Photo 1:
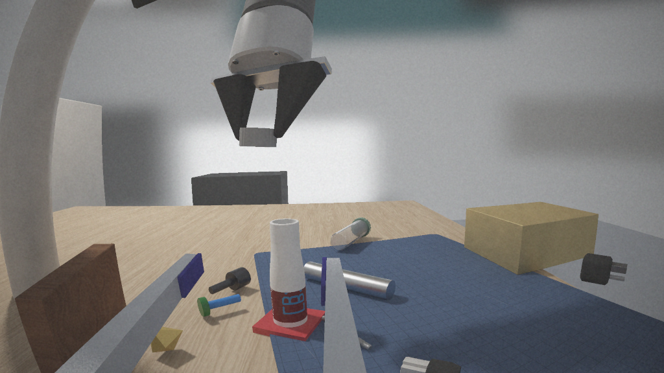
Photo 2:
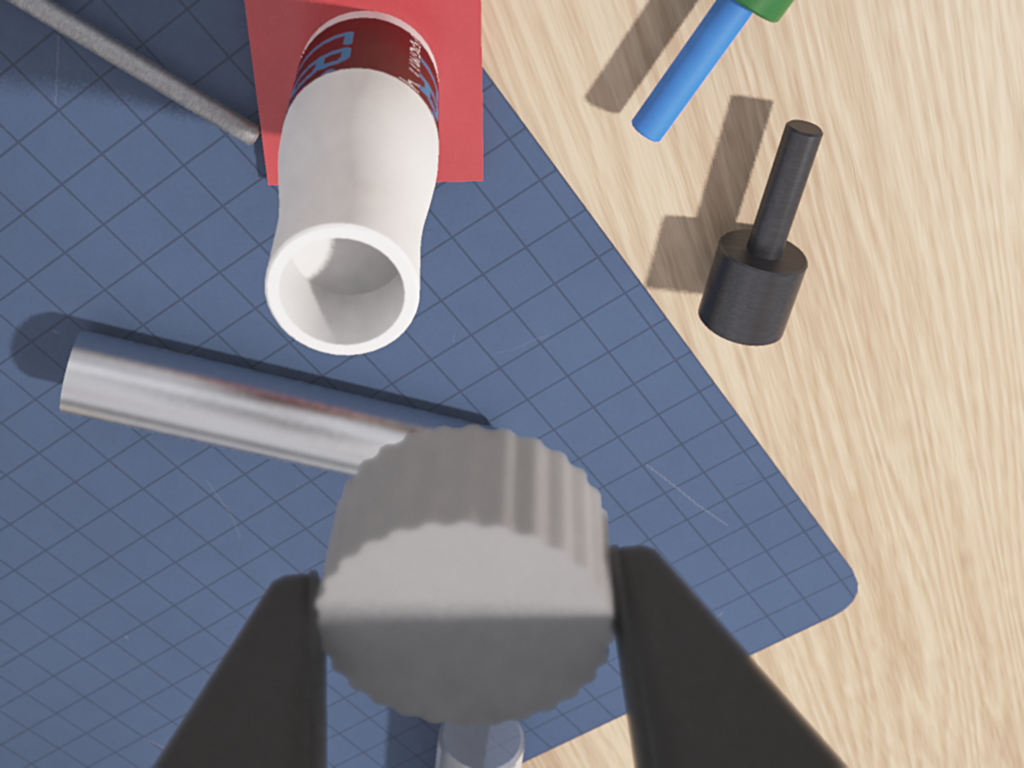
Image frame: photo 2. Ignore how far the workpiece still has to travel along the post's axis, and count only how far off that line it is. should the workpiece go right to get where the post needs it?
no

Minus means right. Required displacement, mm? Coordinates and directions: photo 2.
16.1 mm

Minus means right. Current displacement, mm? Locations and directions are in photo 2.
-16.1 mm

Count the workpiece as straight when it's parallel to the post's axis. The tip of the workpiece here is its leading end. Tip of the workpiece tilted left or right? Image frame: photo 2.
Right

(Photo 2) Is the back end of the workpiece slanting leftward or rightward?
It slants leftward.

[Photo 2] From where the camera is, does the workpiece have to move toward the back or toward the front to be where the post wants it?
back

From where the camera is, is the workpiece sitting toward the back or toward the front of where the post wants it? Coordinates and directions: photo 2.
front
